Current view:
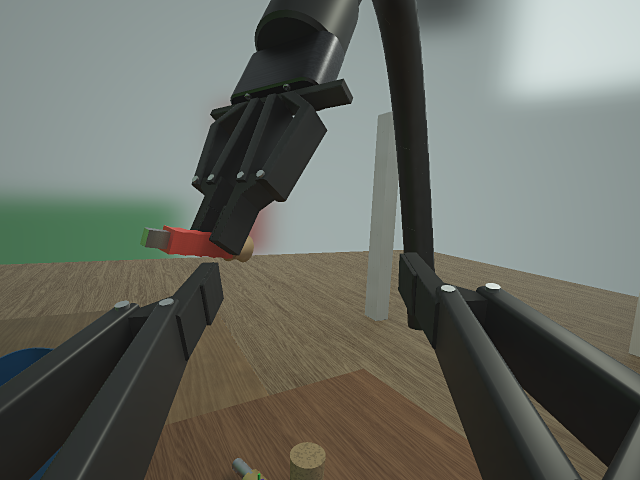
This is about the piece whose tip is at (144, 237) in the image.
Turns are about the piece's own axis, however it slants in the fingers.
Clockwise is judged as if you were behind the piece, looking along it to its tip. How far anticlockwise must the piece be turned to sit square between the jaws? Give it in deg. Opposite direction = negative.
-14
